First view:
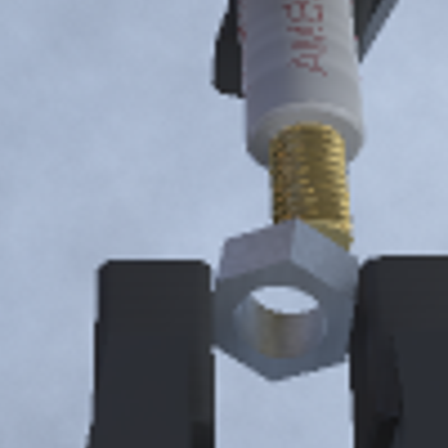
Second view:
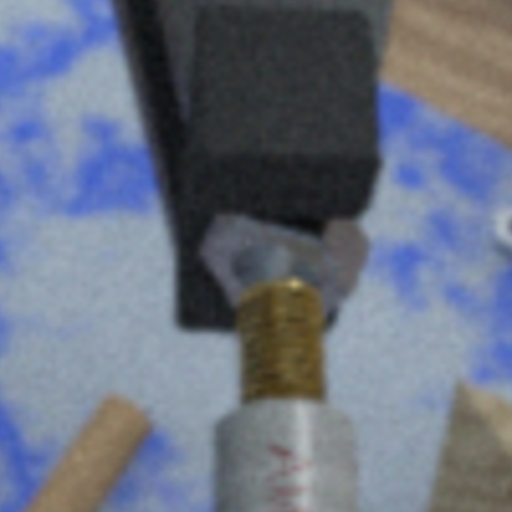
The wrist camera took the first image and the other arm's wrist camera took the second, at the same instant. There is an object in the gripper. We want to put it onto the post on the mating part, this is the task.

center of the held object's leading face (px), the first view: (288, 278)
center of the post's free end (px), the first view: (313, 245)
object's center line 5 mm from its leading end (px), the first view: (282, 311)
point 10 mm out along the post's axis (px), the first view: (319, 334)
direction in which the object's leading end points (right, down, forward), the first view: [0.17, -0.52, 0.83]
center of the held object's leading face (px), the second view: (275, 276)
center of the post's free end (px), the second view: (280, 298)
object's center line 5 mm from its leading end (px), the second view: (291, 237)
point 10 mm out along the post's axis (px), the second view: (277, 202)
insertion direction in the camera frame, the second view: [0.00, 0.92, -0.40]
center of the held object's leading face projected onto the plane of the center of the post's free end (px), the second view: (276, 311)
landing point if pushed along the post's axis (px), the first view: (286, 246)
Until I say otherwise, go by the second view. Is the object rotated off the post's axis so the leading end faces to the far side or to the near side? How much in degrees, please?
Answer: near side, 12°
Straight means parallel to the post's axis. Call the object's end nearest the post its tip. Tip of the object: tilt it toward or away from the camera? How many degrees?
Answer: Away, 12°
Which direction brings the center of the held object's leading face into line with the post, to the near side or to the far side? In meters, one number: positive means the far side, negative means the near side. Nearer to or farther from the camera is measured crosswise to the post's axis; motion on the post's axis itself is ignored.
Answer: -0.003
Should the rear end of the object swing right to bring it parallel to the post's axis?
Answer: no
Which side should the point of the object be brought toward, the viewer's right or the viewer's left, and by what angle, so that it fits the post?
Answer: The viewer's right, 18°
